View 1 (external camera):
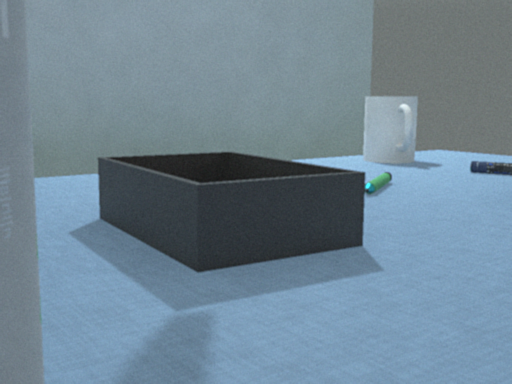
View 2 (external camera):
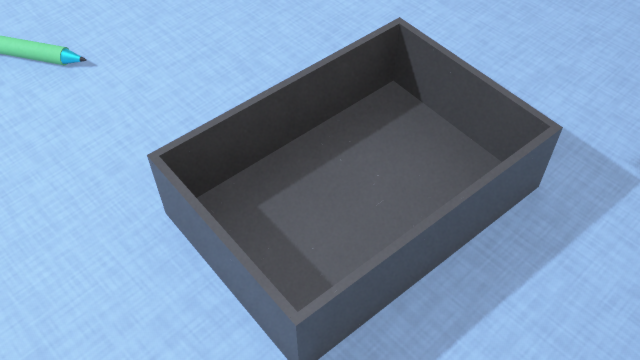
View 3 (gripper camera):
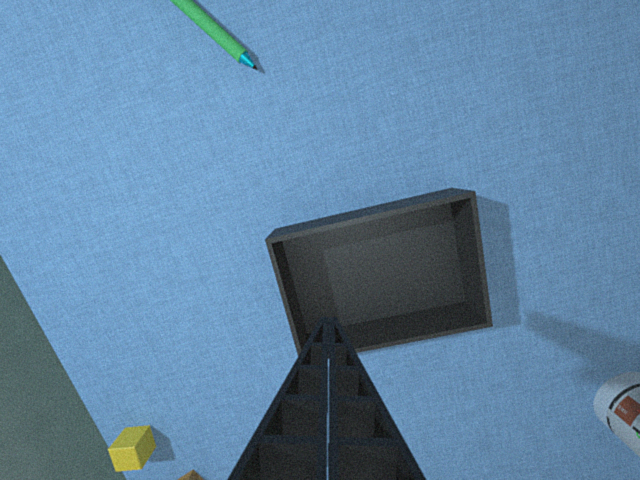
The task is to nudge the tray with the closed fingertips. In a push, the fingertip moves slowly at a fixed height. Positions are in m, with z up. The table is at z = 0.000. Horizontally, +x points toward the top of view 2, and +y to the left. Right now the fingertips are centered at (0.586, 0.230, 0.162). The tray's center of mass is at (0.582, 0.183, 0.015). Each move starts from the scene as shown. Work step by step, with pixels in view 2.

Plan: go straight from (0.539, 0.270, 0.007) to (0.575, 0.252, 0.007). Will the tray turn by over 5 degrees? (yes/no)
Center of mass: (355, 181)
Path: (169, 264) to (216, 201)
Looking along the push, its line passes 0.059 m left of the center of mass.
Pushing on the left turns it clockwise.
Answer: yes

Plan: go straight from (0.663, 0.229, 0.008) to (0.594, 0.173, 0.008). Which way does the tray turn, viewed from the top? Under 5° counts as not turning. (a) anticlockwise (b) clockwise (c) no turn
Center of mass: (355, 181)
Path: (270, 80) to (374, 170)
Looking along the push, its line passes 0.016 m left of the center of mass.
Pushing on the left turns it clockwise.
Answer: b

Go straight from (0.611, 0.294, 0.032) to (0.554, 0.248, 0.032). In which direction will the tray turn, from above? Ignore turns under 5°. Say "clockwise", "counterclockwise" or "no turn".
Center of mass: (355, 181)
Path: (132, 115) to (213, 205)
Looking along the push, its line passes 0.068 m right of the center of mass.
Pushing on the right turns it counterclockwise.
Answer: counterclockwise
